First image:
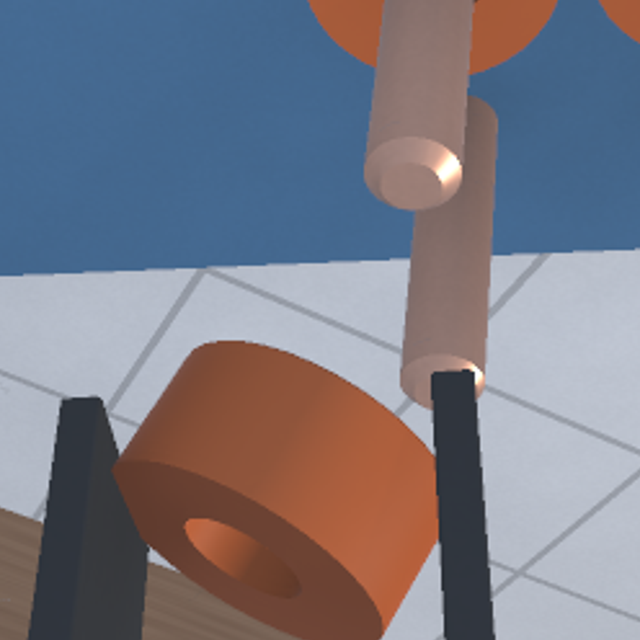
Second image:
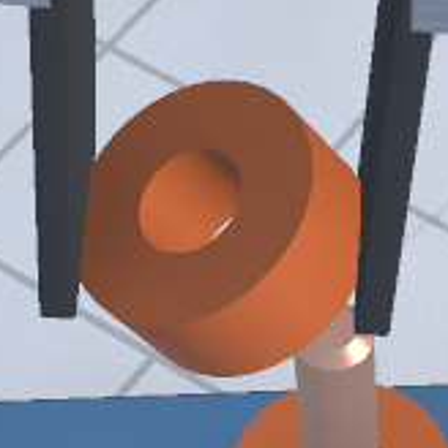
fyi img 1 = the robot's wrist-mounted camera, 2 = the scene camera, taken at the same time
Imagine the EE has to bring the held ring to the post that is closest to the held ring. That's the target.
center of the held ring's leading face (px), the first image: (317, 438)
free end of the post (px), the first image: (411, 186)
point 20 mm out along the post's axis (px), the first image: (394, 363)
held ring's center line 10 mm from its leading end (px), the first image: (255, 538)
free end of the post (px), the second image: (332, 327)
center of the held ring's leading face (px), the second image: (252, 255)
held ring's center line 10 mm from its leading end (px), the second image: (200, 209)
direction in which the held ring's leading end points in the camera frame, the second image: [0.41, 0.49, 0.77]
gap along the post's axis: 22.2 mm
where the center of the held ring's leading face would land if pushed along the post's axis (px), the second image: (265, 382)
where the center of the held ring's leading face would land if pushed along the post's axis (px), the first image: (342, 243)

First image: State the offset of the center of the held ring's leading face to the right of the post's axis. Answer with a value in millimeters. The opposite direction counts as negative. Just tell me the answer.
-5.4

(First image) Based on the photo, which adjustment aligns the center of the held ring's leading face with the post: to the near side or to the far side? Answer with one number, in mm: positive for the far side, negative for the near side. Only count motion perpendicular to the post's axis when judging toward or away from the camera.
-7.6

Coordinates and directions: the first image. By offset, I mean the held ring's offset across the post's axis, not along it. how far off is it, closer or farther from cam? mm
farther, 7.6 mm

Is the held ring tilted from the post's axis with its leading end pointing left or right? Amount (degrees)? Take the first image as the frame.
23° right

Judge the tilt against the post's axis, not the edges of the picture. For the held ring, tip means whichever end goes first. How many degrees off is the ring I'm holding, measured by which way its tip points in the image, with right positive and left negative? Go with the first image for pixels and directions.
23°

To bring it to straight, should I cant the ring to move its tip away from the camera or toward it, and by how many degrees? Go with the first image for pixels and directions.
Tip away from the camera, 12°

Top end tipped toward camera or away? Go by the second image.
toward

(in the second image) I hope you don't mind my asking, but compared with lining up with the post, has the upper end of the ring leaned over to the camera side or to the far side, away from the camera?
Camera side
